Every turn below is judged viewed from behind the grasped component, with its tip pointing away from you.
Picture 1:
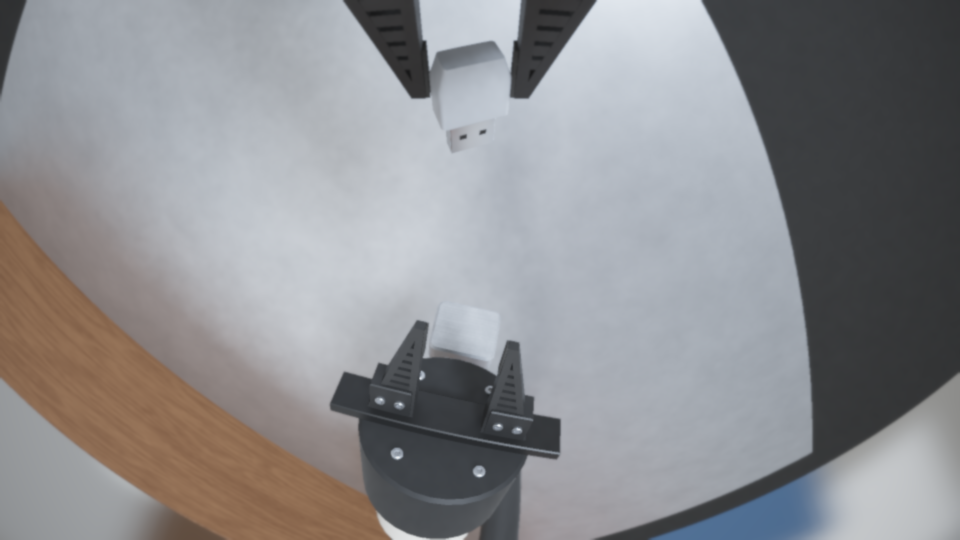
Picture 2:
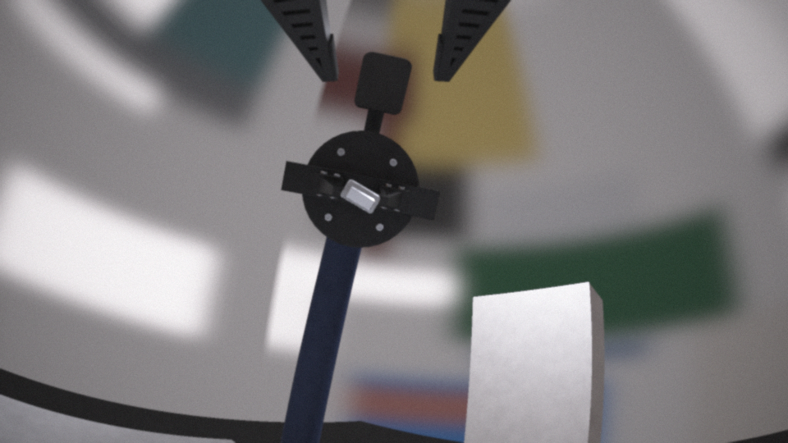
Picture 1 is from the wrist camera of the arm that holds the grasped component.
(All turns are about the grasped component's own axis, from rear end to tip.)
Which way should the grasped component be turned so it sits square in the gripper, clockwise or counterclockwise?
Clockwise
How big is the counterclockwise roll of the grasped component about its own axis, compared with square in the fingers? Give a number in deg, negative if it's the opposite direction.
+19
